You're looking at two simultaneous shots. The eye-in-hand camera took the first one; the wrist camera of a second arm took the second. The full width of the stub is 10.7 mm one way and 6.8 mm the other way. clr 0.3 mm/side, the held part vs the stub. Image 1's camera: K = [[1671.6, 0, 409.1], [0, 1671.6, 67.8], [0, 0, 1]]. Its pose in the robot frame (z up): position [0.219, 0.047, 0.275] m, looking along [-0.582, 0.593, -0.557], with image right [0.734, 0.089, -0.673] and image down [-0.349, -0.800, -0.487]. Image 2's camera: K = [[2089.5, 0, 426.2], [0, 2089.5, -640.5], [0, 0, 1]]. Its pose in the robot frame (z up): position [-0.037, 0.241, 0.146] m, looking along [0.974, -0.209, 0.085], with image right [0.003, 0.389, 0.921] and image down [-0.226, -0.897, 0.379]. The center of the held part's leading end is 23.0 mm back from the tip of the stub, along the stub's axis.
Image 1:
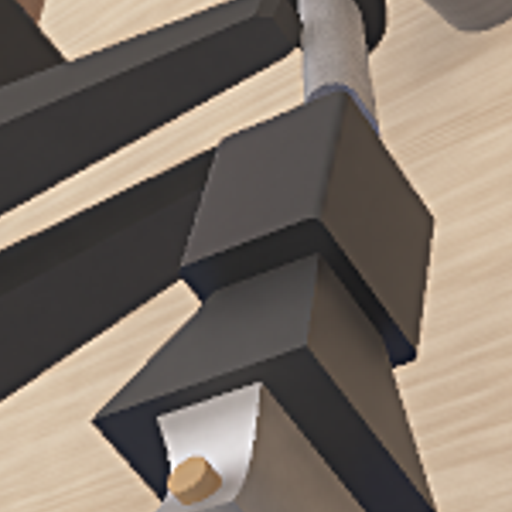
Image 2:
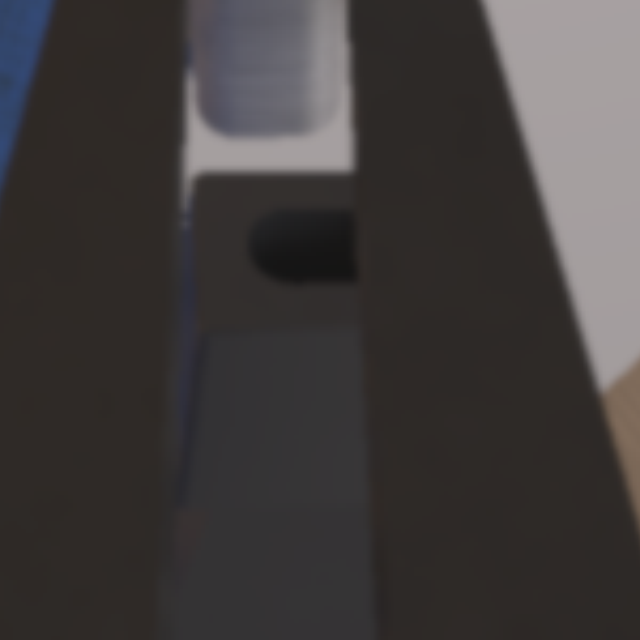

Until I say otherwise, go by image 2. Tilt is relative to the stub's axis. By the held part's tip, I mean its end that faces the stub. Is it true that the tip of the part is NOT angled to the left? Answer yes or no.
yes
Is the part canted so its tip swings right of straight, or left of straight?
Right
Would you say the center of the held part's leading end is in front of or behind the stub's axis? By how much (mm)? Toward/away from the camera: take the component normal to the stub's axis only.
0.4 mm in front
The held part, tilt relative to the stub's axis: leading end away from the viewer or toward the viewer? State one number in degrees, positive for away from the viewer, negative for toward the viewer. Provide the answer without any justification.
+16.2
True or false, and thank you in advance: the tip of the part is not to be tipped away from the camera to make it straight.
True
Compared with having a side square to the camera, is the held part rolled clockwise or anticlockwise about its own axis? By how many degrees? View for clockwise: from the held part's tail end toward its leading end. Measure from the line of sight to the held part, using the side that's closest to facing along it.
13.2 degrees clockwise
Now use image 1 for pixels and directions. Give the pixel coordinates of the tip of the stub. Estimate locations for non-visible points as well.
x=342, y=122
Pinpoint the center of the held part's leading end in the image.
x=328, y=181
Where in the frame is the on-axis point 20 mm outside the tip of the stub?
x=350, y=194
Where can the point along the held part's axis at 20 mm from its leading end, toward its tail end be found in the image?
x=299, y=313
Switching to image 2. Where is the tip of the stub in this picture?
x=268, y=93
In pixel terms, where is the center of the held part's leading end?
x=317, y=245
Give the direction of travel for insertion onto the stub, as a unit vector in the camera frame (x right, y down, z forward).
[0.04, -0.75, -0.66]
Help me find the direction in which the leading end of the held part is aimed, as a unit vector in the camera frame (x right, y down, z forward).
[0.14, -0.90, -0.42]
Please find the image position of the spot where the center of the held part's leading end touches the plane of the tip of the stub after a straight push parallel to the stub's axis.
x=320, y=97
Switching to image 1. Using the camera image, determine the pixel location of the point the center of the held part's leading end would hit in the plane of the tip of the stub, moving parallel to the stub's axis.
x=322, y=100
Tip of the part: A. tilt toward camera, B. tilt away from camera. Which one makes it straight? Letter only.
B
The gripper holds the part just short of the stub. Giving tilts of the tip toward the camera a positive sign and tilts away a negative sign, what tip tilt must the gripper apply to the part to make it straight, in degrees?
-13.8°
